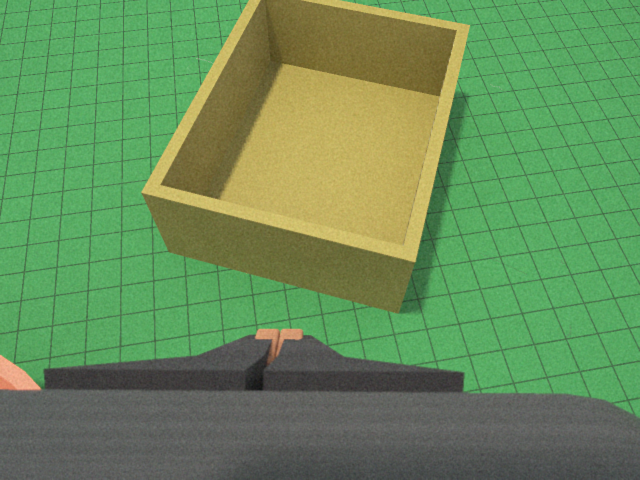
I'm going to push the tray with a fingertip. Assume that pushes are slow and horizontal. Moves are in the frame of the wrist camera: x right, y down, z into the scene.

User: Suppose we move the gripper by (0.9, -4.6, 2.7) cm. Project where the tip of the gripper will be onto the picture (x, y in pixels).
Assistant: (314, 186)

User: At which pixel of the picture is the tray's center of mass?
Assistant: (322, 145)

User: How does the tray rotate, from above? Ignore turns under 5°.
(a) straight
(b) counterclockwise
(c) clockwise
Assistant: a

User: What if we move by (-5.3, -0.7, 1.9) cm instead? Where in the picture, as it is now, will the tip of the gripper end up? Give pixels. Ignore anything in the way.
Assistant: (109, 310)

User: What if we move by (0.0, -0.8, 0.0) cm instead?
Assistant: (280, 318)
